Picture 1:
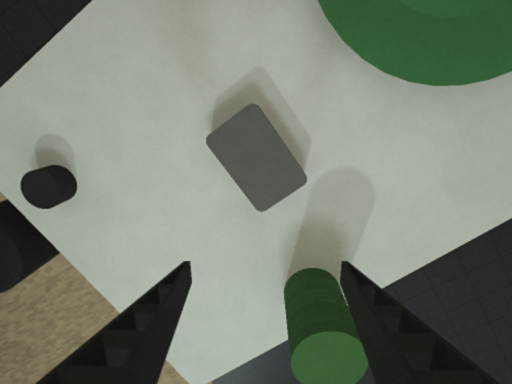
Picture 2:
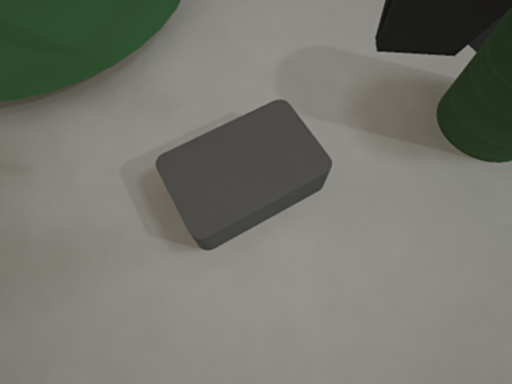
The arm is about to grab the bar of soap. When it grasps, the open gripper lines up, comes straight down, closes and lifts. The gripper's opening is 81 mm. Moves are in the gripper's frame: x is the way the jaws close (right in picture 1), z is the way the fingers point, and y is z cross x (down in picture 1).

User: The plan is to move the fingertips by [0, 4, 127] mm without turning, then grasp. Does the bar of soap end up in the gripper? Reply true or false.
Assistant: false

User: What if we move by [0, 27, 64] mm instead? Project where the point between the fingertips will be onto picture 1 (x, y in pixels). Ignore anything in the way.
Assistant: [265, 256]
